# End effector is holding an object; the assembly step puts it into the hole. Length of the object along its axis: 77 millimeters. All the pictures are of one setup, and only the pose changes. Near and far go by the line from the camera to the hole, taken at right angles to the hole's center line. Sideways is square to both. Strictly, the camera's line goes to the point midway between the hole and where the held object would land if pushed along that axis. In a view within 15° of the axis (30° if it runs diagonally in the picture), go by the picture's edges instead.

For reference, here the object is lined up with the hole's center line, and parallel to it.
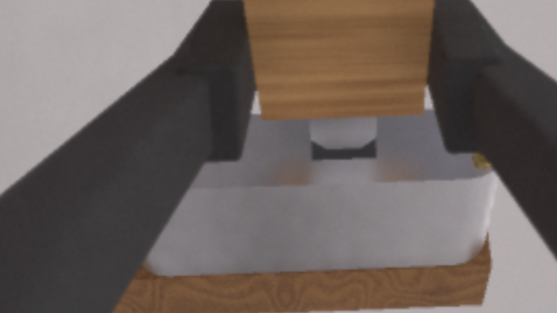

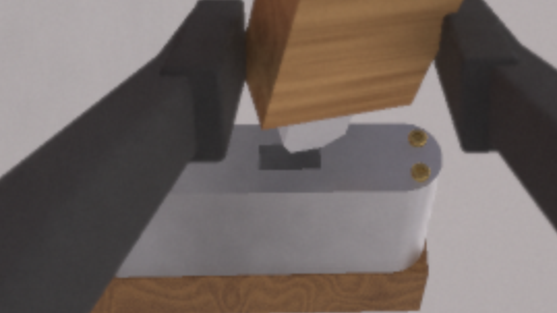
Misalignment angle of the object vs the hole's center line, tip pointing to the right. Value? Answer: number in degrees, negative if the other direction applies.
-11

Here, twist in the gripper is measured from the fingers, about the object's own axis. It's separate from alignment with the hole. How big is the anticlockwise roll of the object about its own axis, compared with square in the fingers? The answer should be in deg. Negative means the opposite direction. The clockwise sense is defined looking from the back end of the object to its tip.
17

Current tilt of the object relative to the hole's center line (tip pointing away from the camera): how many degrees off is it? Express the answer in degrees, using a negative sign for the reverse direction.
-1
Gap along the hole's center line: 1.44 cm

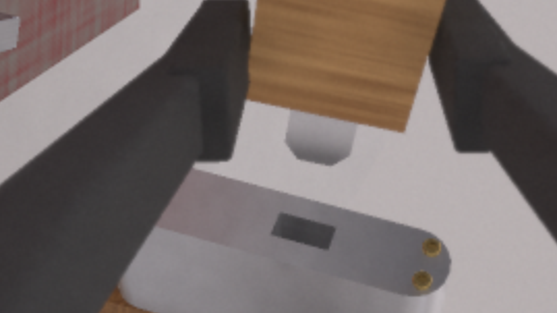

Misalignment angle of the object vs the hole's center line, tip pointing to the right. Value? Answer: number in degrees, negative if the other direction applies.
-7

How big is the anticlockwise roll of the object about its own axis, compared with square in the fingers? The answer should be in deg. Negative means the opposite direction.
-10

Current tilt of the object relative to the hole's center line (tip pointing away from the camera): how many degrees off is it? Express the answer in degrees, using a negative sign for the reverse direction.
-1
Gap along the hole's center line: 2.95 cm

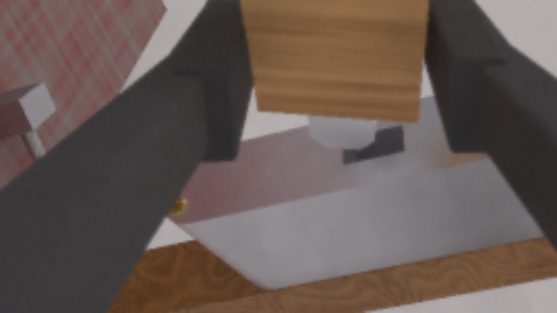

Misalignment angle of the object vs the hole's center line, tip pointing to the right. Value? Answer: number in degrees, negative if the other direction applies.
-19

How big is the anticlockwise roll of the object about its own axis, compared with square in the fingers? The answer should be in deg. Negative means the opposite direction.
-7
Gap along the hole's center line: 0.33 cm
